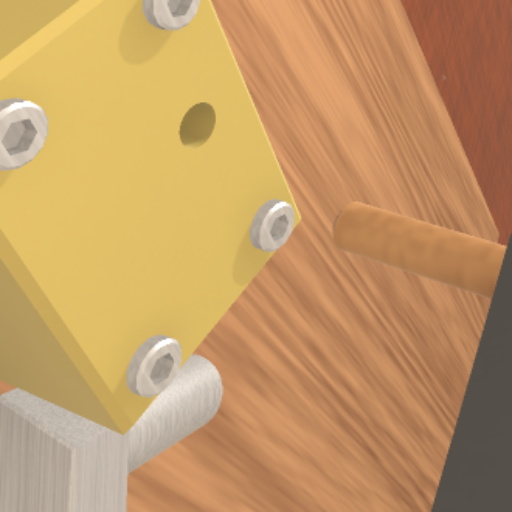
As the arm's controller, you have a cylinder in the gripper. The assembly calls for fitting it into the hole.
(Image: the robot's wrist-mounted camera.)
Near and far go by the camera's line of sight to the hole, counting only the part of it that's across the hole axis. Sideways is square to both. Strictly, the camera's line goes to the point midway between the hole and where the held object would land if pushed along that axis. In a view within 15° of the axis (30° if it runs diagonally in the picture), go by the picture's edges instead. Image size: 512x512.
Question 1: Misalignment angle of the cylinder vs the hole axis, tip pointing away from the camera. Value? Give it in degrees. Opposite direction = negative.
2.9
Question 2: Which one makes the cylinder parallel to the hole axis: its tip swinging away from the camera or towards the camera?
Towards
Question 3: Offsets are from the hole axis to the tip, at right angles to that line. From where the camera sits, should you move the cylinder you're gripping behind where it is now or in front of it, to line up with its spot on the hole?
Behind
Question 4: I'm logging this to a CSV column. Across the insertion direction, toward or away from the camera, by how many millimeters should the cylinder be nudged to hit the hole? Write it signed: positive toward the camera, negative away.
-7.3
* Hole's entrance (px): (197, 125)
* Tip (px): (343, 223)
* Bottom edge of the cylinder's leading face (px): (337, 239)
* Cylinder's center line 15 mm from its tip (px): (481, 266)
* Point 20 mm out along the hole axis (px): (346, 166)
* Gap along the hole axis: 0.0266 m
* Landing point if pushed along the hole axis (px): (130, 158)
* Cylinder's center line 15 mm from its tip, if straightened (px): (485, 267)
